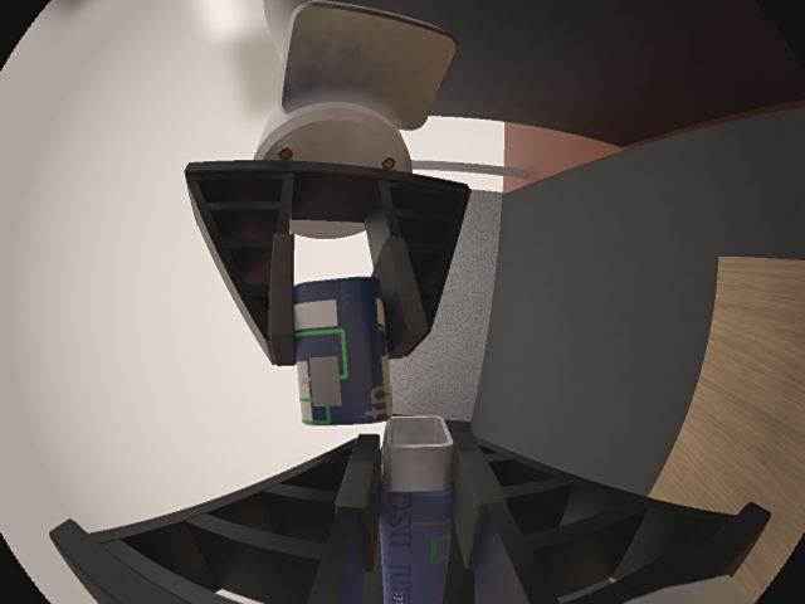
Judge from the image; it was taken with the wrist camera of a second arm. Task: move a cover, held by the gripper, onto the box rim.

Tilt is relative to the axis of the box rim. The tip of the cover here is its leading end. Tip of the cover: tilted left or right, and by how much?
Right by 5.0°

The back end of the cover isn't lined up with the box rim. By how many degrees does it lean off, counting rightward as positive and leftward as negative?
-5.0°

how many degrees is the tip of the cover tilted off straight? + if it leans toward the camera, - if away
+8.1°

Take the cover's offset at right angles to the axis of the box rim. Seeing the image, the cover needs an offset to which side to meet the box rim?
The right
